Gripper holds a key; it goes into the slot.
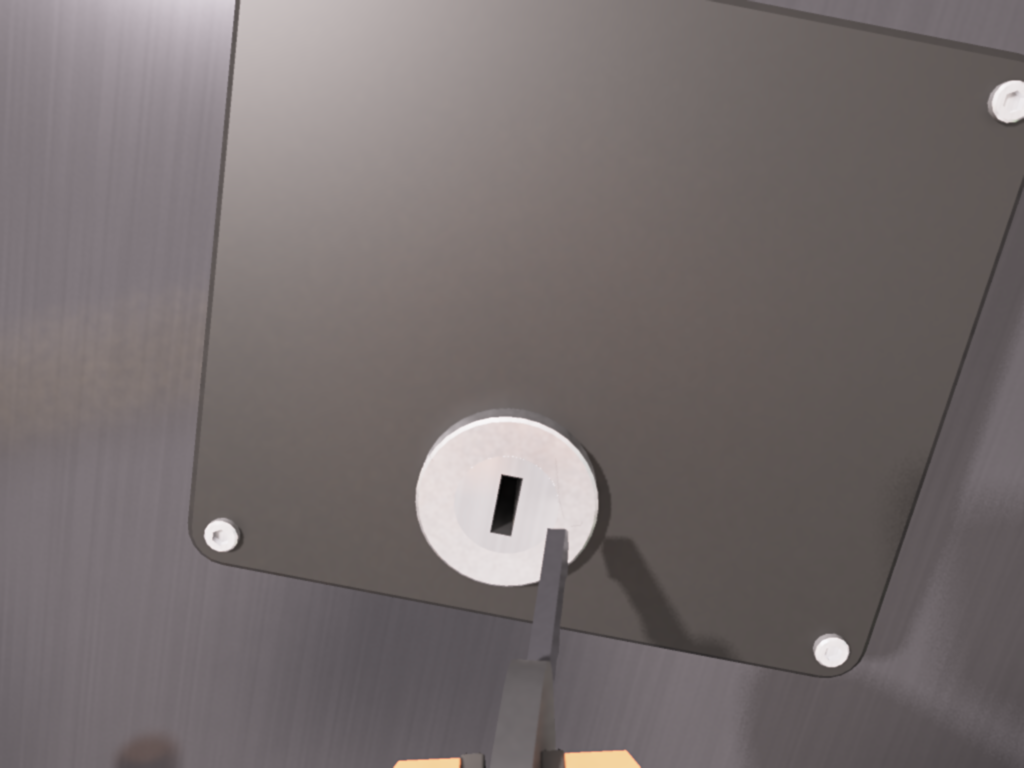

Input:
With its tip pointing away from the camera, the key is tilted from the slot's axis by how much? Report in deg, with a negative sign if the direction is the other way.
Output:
-13
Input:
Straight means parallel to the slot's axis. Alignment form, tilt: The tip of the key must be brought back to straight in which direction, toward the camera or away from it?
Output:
The tip must be brought back 13° away from the camera.
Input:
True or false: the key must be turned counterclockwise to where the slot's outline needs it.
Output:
False
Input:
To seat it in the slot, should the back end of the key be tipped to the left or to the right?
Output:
right
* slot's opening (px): [506, 505]
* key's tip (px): [559, 538]
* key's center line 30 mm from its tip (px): [532, 749]
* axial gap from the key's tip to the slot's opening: 9.2 mm
